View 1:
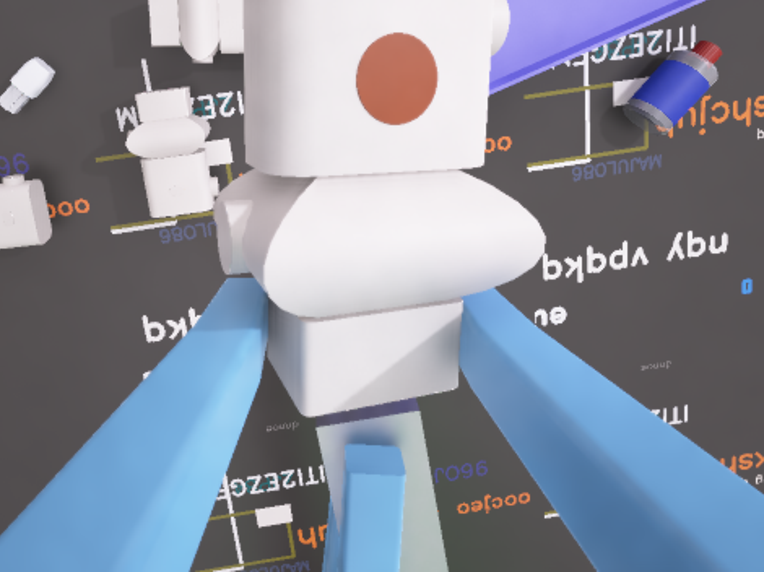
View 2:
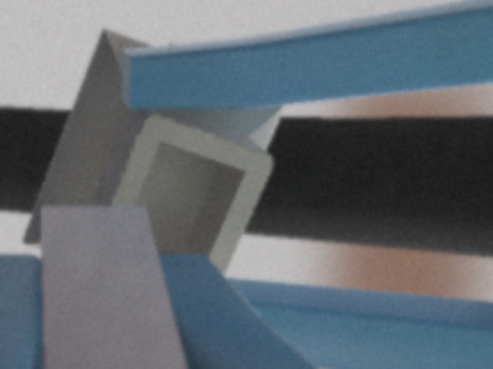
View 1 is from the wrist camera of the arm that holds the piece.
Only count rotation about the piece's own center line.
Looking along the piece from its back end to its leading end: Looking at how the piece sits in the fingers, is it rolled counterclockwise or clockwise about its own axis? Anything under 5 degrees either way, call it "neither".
counterclockwise
